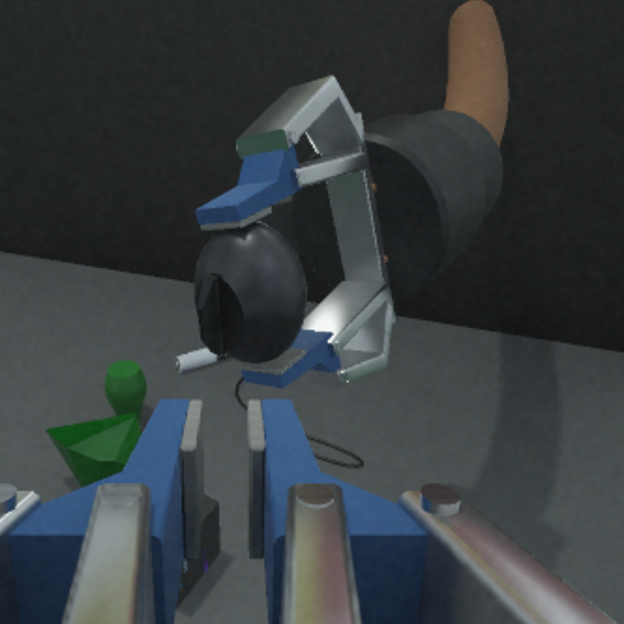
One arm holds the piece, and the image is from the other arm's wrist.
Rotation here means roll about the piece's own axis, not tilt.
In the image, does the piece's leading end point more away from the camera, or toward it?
Toward
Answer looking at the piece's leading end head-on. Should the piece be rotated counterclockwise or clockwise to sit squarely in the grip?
Counterclockwise
